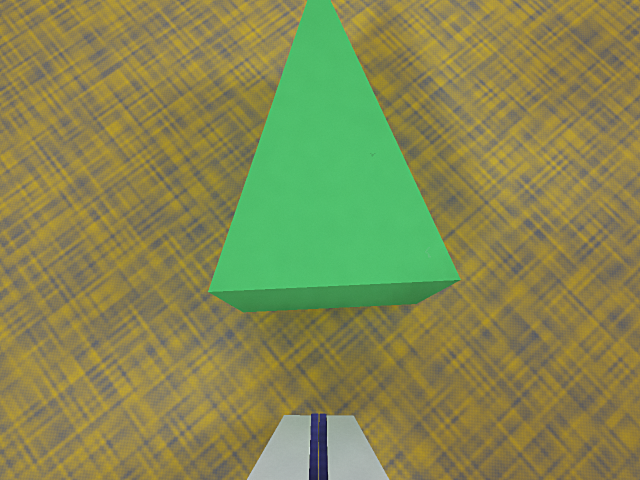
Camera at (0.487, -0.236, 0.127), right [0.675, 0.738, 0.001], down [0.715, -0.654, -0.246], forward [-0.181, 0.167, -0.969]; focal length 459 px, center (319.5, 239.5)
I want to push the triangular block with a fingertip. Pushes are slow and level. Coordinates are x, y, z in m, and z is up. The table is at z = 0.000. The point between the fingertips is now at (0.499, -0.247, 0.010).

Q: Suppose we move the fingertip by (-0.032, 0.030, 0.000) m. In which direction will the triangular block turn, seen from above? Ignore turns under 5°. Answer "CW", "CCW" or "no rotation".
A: no rotation

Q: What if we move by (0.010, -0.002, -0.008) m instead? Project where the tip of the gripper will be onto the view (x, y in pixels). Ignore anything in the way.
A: (340, 460)
